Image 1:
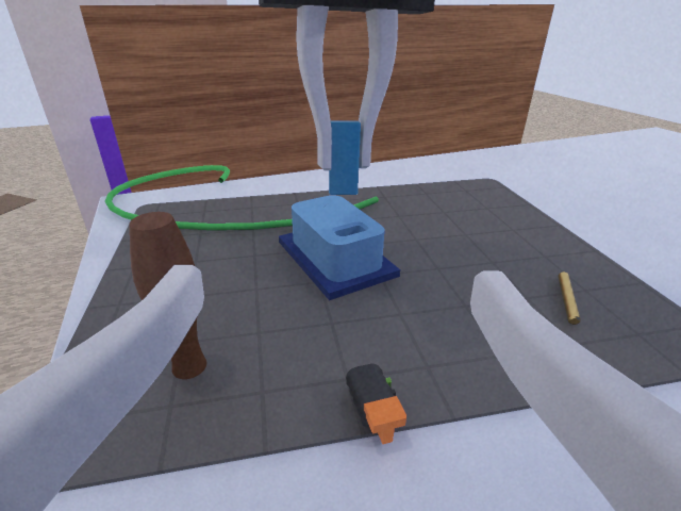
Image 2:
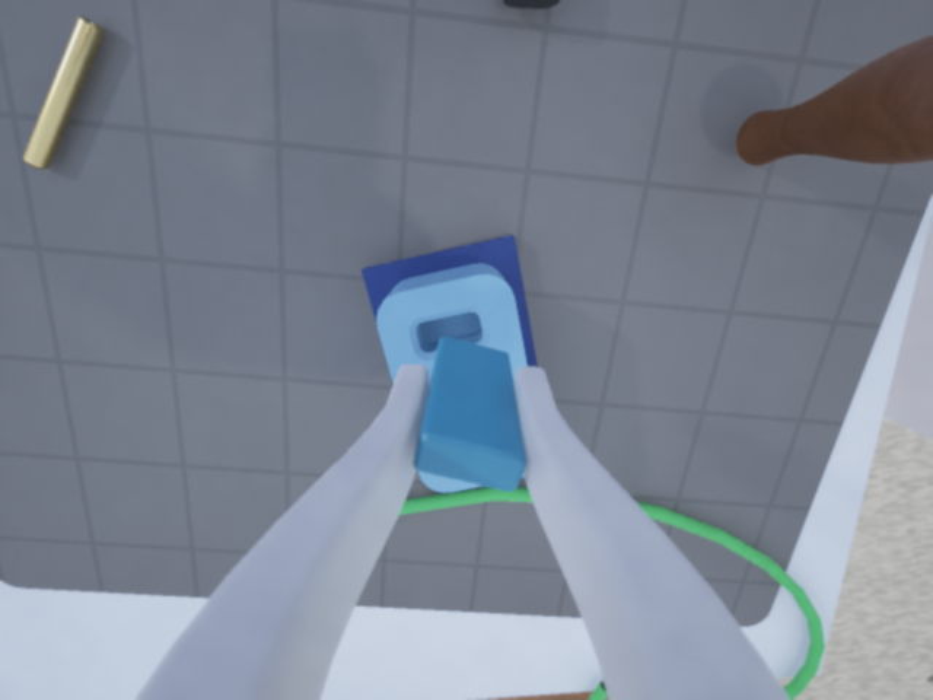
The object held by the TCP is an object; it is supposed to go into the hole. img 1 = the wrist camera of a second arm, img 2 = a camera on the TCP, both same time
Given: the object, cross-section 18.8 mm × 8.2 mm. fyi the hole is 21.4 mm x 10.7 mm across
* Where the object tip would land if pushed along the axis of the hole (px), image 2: (468, 329)
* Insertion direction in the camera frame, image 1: [0.00, 0.85, 0.53]
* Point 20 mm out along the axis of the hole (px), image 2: (448, 353)
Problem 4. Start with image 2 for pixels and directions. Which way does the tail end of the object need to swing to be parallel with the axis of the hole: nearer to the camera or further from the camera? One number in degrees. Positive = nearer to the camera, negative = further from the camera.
6
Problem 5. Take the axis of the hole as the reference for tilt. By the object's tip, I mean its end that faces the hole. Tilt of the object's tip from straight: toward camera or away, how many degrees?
Toward, 6°
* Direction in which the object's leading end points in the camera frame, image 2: [0.02, -0.40, 0.92]
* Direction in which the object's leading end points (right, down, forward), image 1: [-0.01, 0.90, 0.43]
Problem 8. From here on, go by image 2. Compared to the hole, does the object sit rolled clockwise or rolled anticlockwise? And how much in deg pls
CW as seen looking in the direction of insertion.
27° clockwise
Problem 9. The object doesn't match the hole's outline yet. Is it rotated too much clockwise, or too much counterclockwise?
It's rotated too much clockwise.
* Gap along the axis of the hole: 28.3 mm
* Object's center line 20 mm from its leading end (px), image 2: (471, 394)
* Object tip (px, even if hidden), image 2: (472, 356)
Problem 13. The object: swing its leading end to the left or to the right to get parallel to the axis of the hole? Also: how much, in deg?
3° left
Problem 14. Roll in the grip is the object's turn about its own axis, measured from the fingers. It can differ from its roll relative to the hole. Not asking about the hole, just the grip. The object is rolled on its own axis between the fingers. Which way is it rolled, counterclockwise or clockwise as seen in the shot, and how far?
Clockwise, 14°
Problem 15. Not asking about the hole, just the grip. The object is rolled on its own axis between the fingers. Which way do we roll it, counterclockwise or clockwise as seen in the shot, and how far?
Counterclockwise, 14°
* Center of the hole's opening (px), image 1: (350, 228)
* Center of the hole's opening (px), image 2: (449, 334)
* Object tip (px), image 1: (343, 193)
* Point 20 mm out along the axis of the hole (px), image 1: (351, 202)
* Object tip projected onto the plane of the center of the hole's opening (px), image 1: (342, 231)
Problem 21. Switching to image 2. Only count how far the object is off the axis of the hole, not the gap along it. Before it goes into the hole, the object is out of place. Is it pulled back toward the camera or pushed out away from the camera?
Pulled back
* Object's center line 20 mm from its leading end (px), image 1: (344, 162)
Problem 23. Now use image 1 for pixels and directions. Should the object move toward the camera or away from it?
away
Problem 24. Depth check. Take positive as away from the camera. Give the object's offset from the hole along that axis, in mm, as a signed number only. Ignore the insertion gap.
-3.5
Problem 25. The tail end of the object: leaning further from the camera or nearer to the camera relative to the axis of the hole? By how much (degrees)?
6° further
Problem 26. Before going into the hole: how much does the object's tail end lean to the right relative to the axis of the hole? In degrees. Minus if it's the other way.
1
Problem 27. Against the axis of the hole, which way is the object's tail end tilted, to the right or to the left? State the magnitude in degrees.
1° right
